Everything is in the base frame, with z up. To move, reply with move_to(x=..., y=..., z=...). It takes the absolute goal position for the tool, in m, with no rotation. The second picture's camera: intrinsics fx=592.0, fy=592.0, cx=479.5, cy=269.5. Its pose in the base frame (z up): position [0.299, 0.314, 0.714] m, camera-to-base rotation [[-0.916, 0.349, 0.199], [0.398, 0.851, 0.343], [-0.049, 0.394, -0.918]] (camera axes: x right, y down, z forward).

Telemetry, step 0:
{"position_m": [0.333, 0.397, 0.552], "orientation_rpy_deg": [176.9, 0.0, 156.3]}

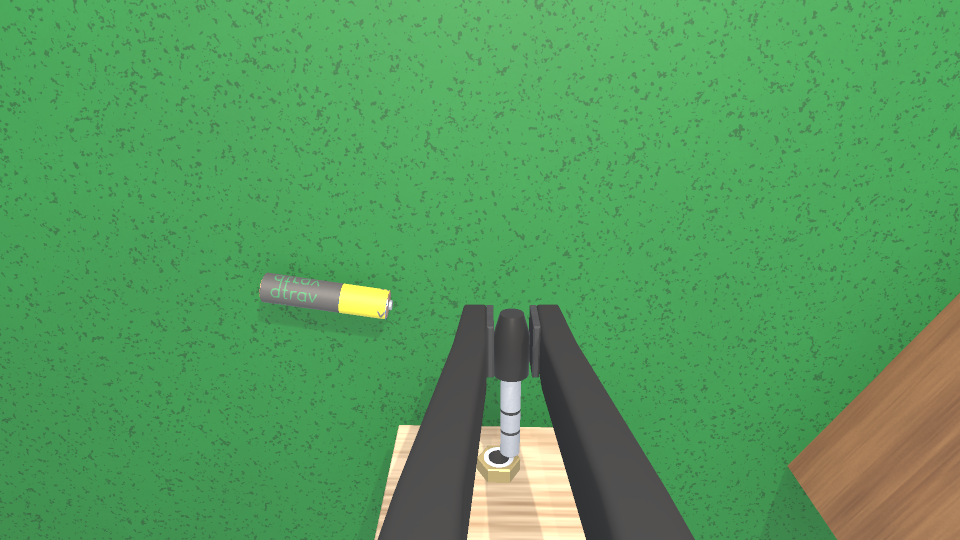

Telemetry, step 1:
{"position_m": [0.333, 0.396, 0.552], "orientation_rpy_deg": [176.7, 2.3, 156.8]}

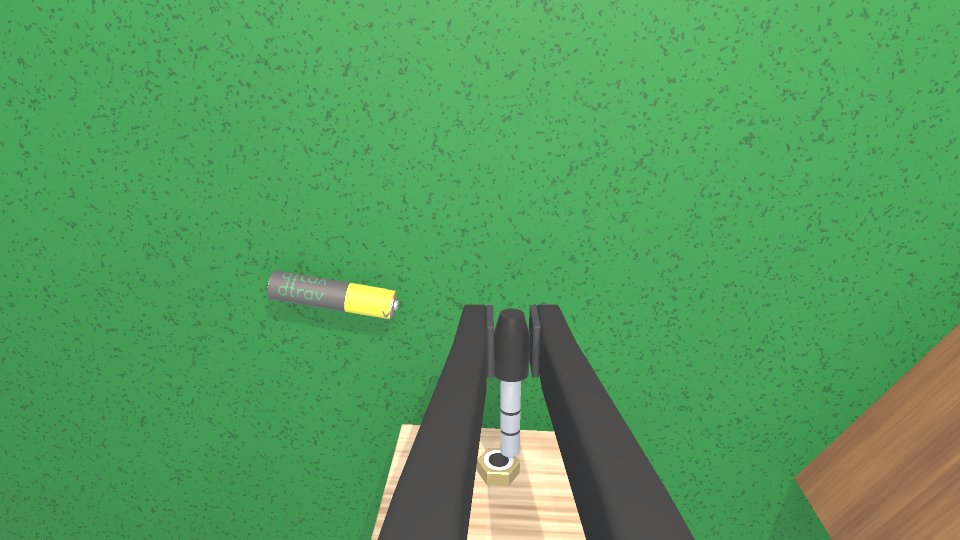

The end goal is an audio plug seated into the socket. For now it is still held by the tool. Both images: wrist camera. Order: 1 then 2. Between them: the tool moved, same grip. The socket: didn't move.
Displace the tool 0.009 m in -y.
move_to(x=0.333, y=0.387, z=0.552)
